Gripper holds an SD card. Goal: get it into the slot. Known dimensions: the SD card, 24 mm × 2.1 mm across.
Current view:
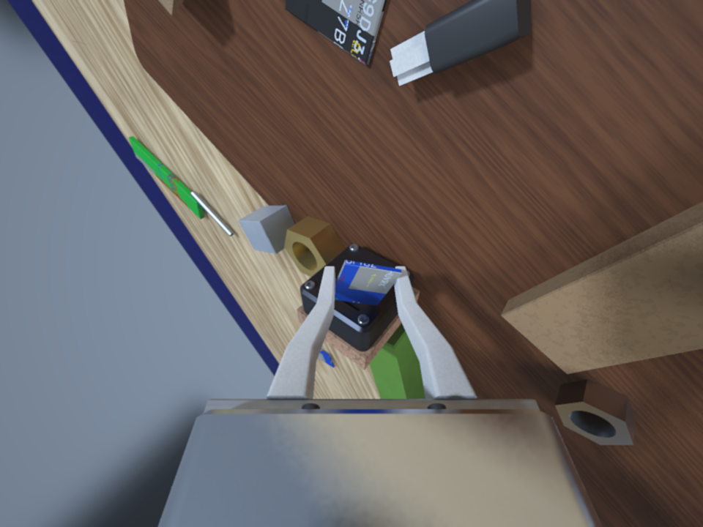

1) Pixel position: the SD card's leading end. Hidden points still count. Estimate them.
[353, 300]
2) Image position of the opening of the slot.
[341, 297]
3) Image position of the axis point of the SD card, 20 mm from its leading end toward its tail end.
[365, 281]
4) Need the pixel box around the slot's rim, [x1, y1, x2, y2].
[322, 285, 361, 311]
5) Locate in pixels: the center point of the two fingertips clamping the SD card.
[364, 273]
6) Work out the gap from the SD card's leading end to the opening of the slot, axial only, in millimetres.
4.8
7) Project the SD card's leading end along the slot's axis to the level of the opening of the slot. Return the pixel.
[353, 306]
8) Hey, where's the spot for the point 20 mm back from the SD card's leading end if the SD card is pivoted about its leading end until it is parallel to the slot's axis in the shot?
[354, 272]
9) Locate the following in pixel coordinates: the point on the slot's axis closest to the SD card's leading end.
[340, 291]
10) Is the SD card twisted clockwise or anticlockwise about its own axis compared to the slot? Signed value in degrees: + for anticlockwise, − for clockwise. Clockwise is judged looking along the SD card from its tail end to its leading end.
+38
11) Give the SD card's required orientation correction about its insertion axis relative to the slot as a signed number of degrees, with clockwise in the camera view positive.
38°
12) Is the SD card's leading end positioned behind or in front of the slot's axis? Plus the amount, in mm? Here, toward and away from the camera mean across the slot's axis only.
5.6 mm in front
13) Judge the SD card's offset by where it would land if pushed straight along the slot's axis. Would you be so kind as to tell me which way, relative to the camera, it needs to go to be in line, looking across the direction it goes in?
Away from the camera
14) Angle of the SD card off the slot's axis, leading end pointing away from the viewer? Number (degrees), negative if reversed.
+12
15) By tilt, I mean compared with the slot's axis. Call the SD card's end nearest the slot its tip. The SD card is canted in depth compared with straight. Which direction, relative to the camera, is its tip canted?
Away from the camera
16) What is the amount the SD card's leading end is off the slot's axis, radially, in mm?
8.5
